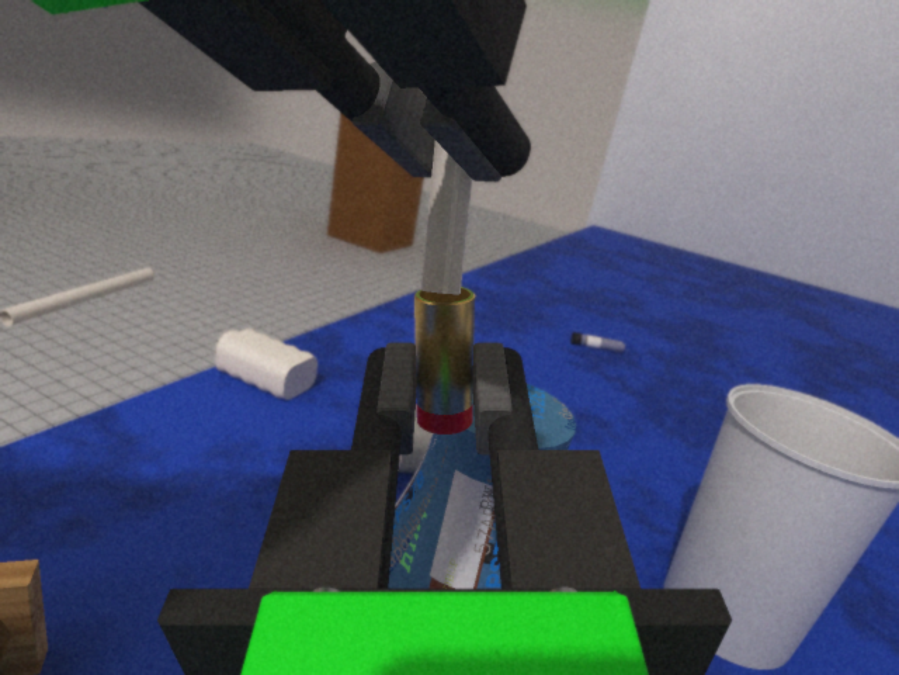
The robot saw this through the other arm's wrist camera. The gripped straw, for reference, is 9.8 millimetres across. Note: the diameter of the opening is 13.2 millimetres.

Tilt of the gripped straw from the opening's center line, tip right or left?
Left
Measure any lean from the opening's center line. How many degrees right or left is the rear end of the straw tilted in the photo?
6° right.
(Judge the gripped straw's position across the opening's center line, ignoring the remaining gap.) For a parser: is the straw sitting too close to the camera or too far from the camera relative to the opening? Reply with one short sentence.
It is too close to the camera.
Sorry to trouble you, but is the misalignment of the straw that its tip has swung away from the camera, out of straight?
No
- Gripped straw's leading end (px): (440, 291)
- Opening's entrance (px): (444, 294)
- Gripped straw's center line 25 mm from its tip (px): (451, 187)
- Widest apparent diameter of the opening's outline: 51 px
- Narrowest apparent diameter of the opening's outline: 16 px
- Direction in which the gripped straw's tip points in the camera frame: [-0.10, 0.98, 0.15]
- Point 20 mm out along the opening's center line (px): (444, 215)
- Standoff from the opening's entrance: 3 mm
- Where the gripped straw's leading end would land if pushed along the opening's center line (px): (440, 301)
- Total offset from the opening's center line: 6 mm
